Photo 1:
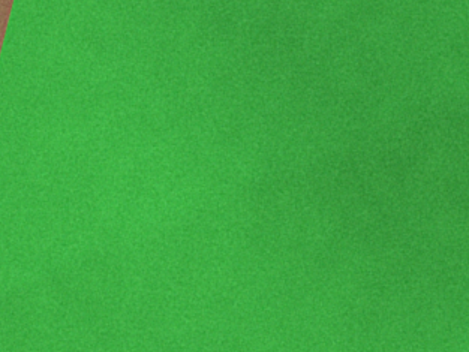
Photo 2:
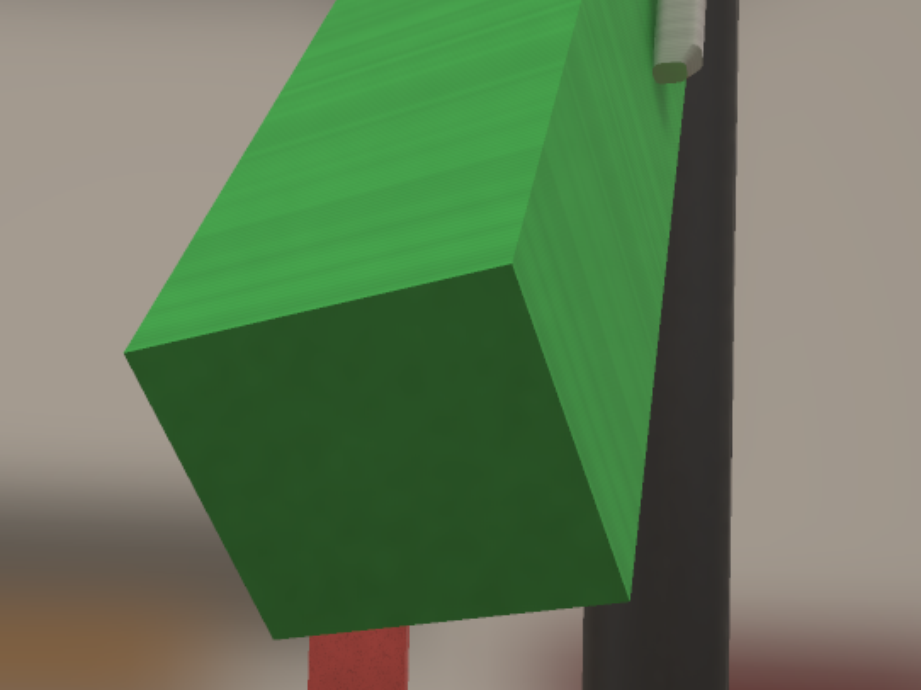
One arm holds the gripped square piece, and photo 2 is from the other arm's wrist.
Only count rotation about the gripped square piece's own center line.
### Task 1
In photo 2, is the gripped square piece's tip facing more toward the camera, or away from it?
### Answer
Toward
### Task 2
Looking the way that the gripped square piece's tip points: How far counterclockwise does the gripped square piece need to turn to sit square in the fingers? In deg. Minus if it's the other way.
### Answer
11.8
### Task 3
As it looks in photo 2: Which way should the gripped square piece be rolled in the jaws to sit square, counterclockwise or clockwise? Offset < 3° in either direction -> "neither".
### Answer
Clockwise
